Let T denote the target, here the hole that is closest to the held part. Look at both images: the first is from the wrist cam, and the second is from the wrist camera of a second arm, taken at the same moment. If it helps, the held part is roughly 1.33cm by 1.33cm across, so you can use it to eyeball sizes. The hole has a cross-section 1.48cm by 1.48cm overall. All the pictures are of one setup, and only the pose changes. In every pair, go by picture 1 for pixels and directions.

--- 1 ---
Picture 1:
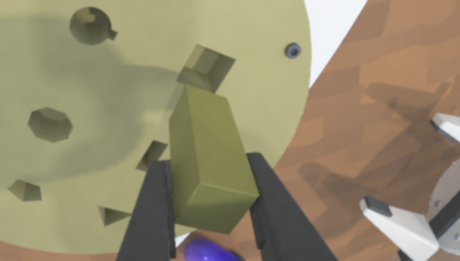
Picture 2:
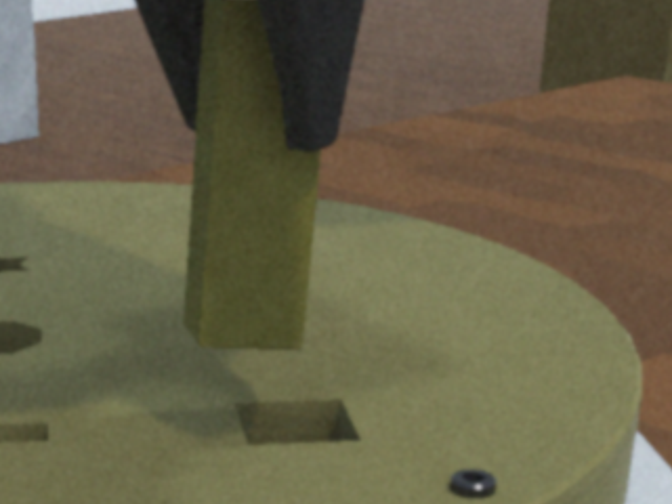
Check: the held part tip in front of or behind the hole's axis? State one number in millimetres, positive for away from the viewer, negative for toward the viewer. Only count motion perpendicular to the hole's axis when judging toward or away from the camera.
4.6
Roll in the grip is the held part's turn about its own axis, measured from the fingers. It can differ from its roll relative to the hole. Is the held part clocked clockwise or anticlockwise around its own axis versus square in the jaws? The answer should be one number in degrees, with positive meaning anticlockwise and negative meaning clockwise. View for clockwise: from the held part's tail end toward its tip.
-25.4

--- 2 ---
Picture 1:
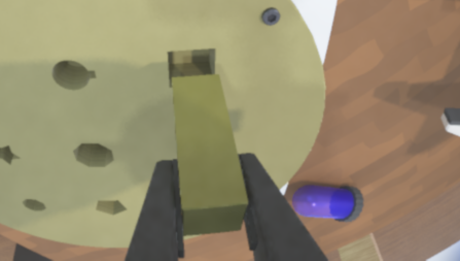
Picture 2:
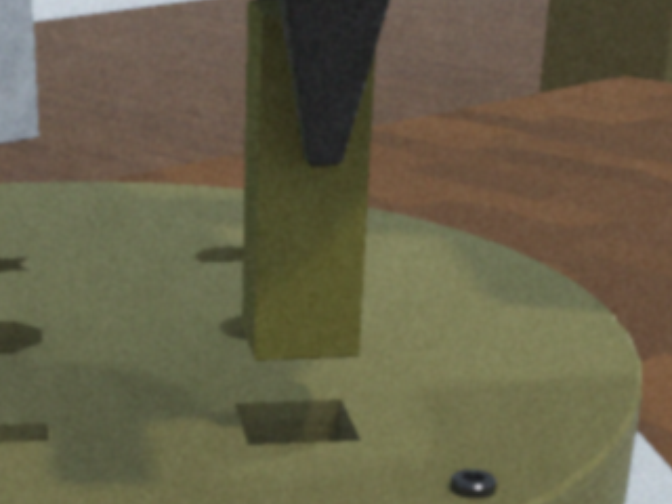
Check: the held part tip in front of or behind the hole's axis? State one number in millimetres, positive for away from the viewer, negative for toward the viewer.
0.0
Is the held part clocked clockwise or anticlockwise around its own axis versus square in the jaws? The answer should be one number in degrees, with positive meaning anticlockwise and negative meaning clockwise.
0.0

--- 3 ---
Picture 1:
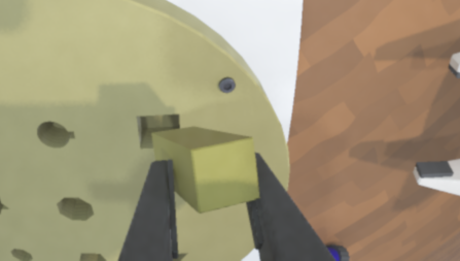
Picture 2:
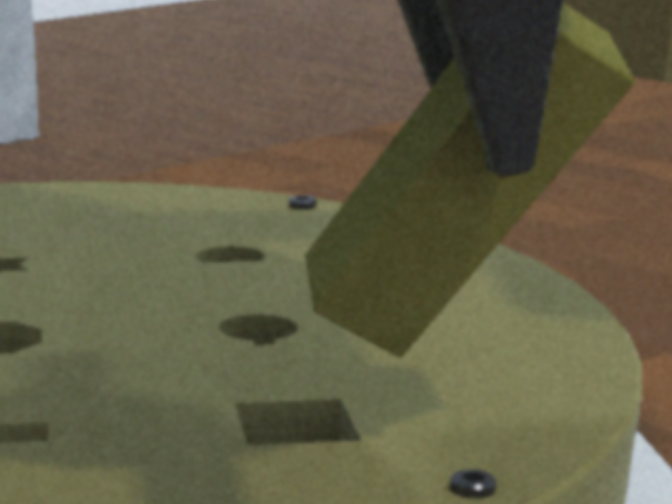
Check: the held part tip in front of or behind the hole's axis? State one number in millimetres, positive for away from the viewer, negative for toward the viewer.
-5.7
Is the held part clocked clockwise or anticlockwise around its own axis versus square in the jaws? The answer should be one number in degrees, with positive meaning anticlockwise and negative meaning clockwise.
3.8
